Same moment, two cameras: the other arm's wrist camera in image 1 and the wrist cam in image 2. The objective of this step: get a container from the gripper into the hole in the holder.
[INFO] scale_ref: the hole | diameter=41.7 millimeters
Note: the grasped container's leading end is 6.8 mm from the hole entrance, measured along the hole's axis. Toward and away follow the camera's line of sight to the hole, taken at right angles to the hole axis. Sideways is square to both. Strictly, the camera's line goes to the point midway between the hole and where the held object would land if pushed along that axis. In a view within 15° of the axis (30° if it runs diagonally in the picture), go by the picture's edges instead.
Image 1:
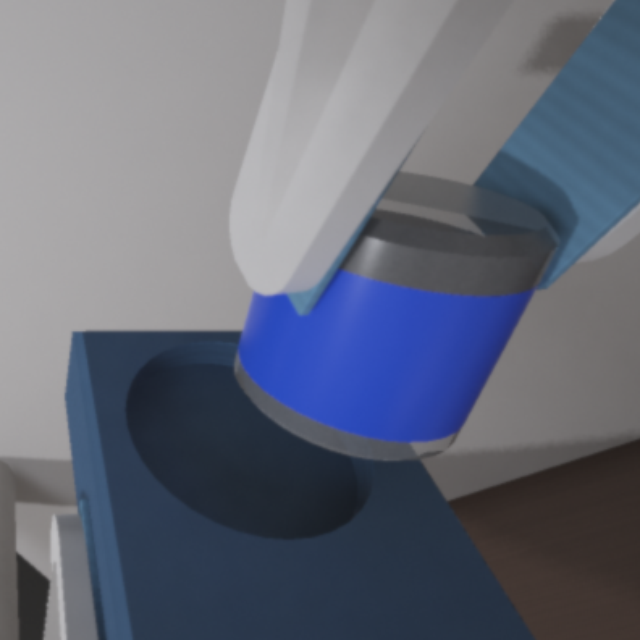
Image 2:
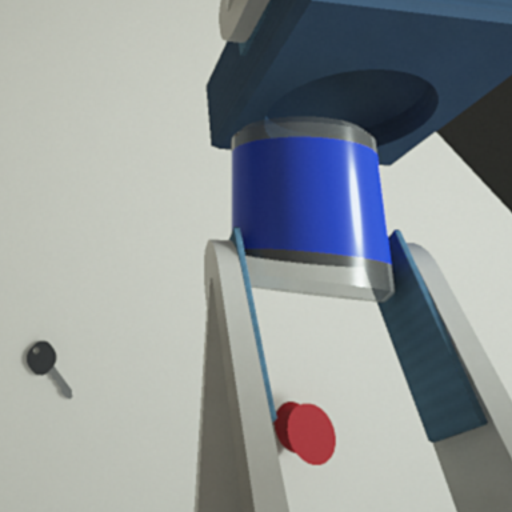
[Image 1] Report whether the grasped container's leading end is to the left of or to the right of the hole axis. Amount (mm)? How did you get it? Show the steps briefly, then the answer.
Leading end at [334, 398], hole at [243, 425]
Gap along the axis ≈ 6.8 mm
Pushed straight in, it lands at [319, 422]
Its miss has a component of 65.7 px to the right
Scale that way ≈ 6.38 px/mm
Offset = 65.7 / 6.38 = 10.3 mm
=> right, 10.3 mm
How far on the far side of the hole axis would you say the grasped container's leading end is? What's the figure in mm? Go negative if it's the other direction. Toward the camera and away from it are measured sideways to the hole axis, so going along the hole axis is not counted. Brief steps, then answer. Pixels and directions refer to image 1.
Image 1: leading end at [334, 398], hole at [243, 425]
Image 2: leading end at [299, 135], hole at [346, 117]
Let g be the gap along the axis, d the offset away from image 1's camera, and s the offset to the right in image 1
s ≈ 10.3 mm
In image 1 it looks 10.9 mm out along the axis: 0.66 g + 0.75 d - 0.05 s = 10.9
In image 2 it looks -11.7 mm across the axis (right is positive): -0.96 d - 0.27 s = -11.7
Solving: g = 6.7 mm, d = 9.3 mm
=> 9.3
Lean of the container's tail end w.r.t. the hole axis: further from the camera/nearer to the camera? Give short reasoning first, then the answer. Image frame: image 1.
If it were straight, the container would be seen about 47° from end-on
It's seen about 59° from end-on
Its tail end leans 59 - 47 = 12° further from the camera, so its leading end points nearer to the camera
=> further
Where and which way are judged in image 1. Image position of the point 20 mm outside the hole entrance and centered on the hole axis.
[279, 348]
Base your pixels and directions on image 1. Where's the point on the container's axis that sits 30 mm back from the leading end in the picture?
[396, 236]
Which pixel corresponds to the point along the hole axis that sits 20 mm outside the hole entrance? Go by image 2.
[368, 189]
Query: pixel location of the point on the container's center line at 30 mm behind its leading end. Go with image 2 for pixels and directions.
[307, 263]
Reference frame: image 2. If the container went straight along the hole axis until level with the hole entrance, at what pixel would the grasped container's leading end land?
[294, 112]
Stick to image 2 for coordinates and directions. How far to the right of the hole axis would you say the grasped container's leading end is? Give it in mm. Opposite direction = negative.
-12.1
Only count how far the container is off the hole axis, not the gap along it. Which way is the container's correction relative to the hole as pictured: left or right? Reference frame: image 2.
Right
